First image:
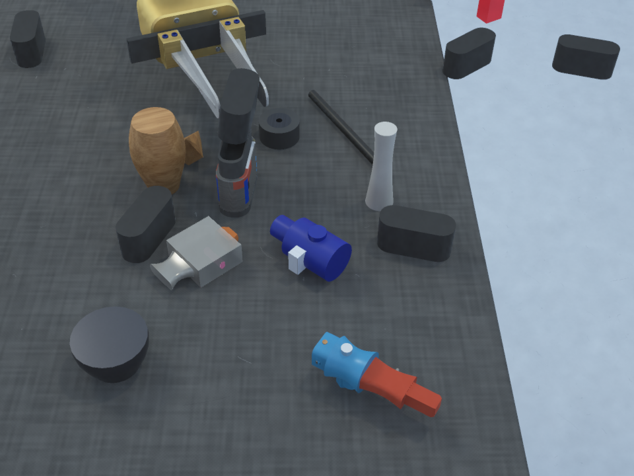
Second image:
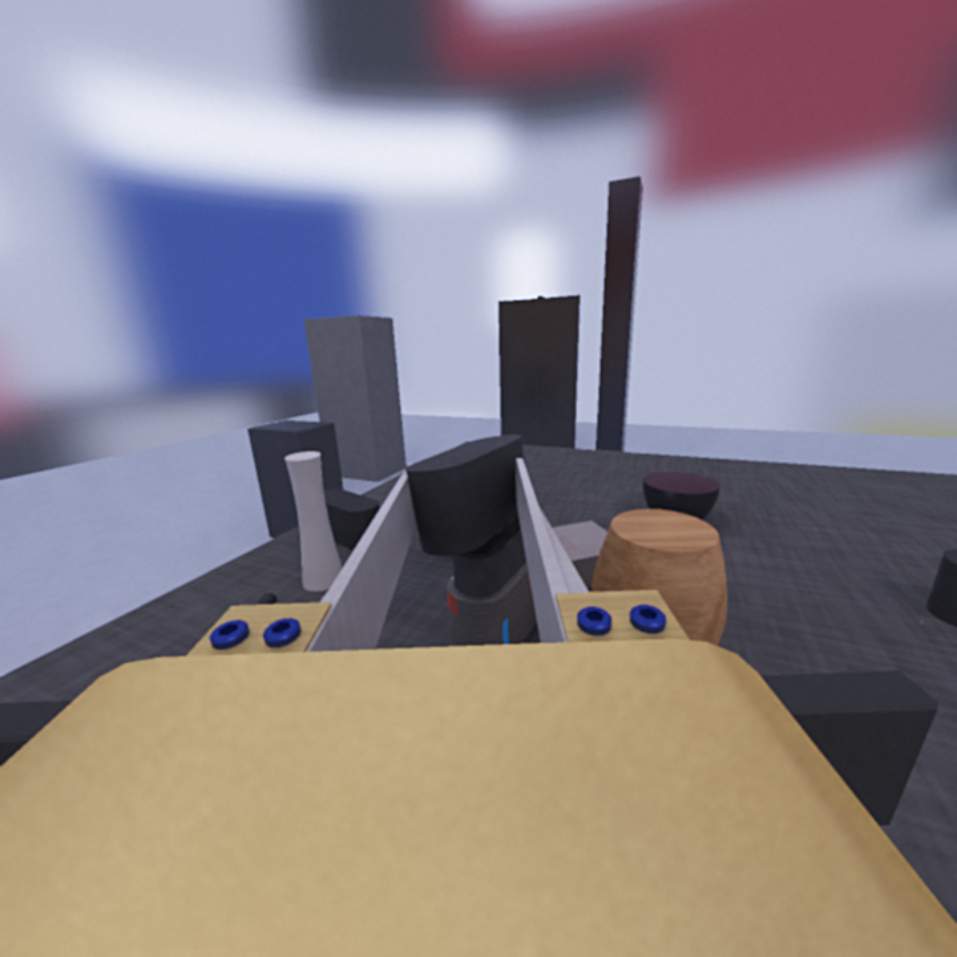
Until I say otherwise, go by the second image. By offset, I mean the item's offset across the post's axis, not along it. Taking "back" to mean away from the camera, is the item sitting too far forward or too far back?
too far forward
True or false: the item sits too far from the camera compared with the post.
False
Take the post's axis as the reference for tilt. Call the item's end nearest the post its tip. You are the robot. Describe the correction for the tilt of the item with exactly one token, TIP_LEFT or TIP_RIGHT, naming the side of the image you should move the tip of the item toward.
TIP_LEFT
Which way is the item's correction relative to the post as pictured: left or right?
Right
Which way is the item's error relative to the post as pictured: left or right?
Left
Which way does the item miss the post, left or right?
left
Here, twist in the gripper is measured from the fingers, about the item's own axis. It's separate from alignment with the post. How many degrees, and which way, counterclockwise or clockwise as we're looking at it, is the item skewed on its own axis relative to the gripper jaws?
31 degrees clockwise
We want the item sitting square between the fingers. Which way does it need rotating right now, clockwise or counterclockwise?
It needs rotating counterclockwise, by 31°.
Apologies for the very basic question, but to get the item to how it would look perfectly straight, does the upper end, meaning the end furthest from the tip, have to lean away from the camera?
No
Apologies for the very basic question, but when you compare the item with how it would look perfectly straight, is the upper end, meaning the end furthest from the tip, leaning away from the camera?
Yes
